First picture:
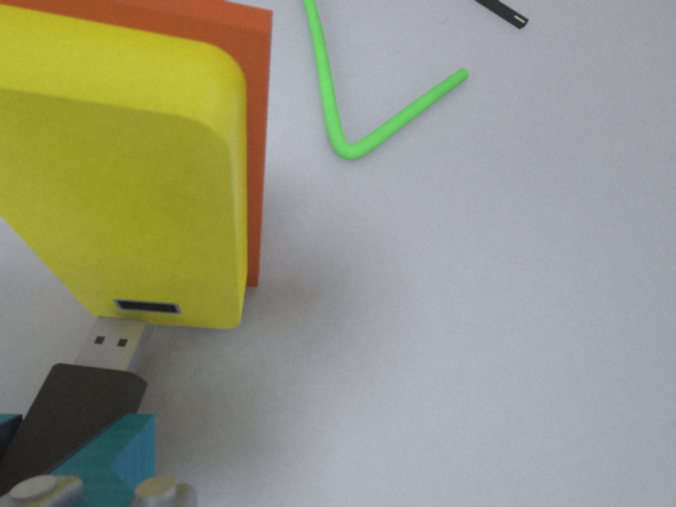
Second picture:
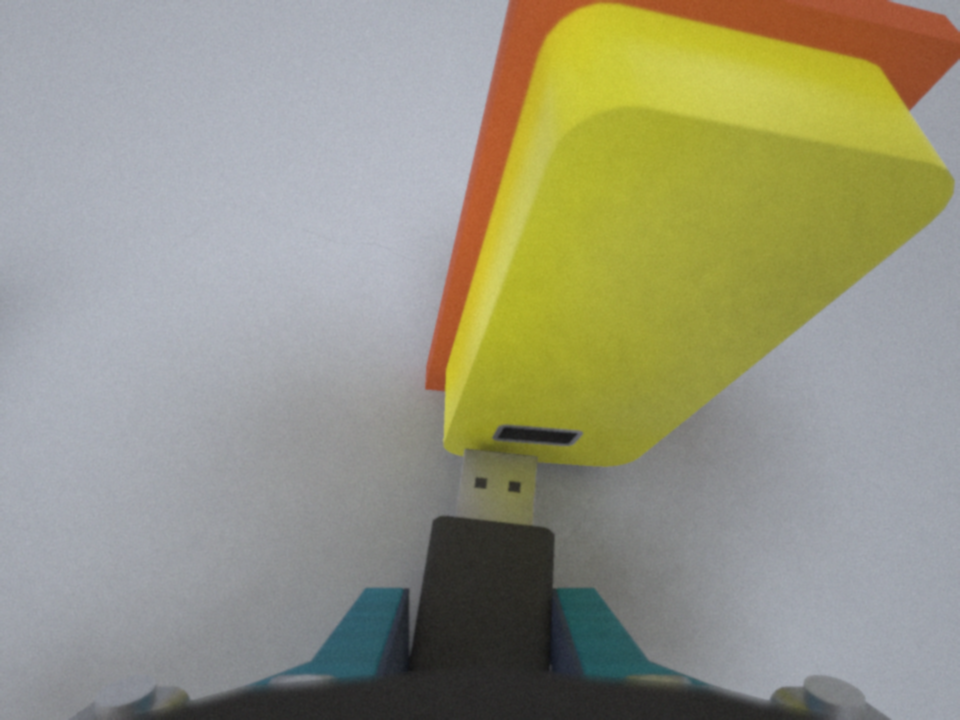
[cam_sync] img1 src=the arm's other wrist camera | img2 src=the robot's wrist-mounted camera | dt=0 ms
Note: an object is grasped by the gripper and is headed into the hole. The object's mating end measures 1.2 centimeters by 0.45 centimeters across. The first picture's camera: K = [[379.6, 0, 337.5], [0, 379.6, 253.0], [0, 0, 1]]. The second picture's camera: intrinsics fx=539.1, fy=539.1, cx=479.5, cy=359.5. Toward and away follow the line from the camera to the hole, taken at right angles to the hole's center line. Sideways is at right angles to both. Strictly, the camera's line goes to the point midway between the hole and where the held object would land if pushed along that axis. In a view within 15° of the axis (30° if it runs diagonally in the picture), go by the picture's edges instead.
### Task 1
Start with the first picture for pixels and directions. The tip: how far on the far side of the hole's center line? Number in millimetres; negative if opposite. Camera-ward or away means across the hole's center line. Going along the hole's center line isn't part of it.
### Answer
5.9
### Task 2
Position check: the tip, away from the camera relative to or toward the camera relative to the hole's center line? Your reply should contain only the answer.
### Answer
Away
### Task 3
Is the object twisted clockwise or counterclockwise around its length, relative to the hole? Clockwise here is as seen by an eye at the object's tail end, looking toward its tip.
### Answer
Counterclockwise
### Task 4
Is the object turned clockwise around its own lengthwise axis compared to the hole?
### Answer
No
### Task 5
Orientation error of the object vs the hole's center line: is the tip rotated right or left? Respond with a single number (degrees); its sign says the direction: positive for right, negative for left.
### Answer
7
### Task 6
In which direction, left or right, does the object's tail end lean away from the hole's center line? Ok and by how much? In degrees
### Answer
Left, 7°
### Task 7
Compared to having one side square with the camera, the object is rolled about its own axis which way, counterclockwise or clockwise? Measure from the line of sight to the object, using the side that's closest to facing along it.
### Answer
Counterclockwise
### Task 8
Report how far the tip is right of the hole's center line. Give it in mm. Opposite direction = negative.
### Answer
-3.5
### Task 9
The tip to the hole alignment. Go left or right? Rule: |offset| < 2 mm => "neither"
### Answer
Right
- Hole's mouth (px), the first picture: (148, 306)
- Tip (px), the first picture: (126, 322)
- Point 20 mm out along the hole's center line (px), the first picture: (122, 397)
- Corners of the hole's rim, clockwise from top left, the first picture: (116, 300), (174, 304), (178, 312), (122, 308)
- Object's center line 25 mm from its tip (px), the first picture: (72, 438)
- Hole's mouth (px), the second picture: (537, 435)
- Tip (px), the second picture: (500, 457)
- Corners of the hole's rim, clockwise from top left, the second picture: (503, 426), (578, 432), (568, 444), (496, 438)
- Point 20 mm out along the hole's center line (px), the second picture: (545, 564)
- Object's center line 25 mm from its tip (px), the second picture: (483, 622)
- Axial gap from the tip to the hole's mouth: 2.4 mm
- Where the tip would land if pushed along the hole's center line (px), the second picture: (500, 443)
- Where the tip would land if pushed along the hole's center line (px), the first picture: (129, 312)
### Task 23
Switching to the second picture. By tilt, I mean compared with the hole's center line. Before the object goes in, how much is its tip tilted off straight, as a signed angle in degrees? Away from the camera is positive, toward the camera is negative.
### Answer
+4°
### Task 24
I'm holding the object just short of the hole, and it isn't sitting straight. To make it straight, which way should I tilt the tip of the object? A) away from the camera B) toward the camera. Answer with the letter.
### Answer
B
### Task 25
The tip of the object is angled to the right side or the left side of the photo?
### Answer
It is angled to the right side.
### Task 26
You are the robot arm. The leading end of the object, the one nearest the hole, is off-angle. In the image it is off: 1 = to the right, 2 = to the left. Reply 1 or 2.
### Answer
1
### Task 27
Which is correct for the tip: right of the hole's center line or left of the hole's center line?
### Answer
Left
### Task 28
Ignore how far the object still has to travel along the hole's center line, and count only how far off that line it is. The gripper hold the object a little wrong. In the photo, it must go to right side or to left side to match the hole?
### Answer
Right side
